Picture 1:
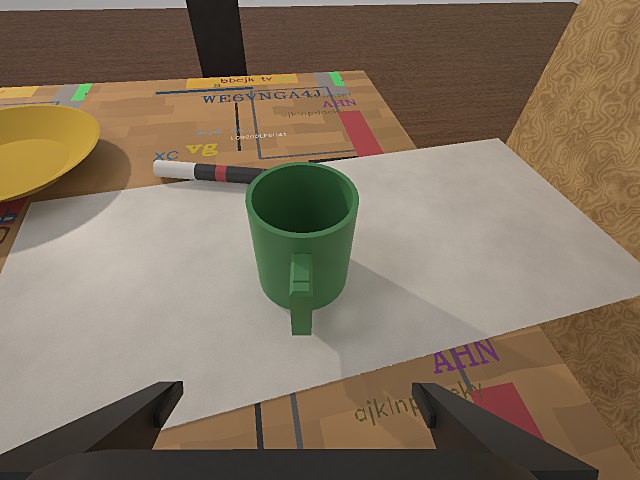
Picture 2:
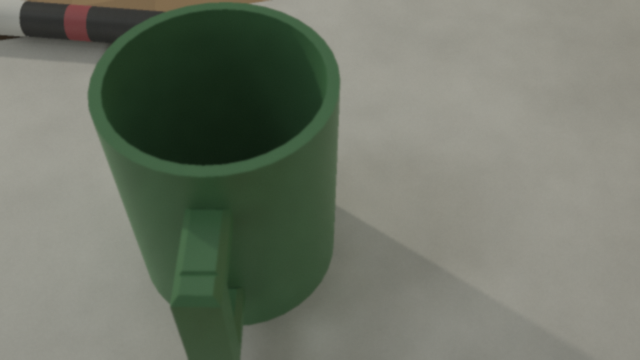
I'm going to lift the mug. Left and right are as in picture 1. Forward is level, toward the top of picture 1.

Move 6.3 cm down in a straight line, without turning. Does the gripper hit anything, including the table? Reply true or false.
false
